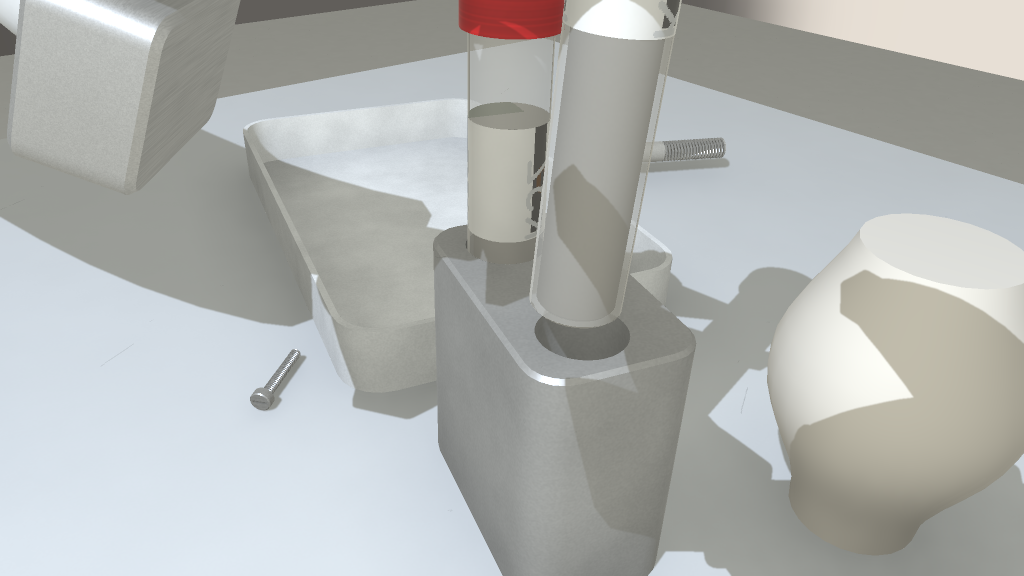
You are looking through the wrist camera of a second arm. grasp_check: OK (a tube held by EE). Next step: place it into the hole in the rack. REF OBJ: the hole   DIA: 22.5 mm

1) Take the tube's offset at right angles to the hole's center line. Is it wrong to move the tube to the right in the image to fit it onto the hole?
No

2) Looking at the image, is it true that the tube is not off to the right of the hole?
Yes

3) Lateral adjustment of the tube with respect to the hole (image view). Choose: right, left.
Right

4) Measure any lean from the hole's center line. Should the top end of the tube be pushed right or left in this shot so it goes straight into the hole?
Left.

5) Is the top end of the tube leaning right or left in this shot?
Right.

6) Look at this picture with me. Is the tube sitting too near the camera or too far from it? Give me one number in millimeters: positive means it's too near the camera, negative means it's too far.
+1 mm

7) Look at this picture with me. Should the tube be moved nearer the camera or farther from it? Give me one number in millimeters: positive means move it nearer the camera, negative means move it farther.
-1 mm
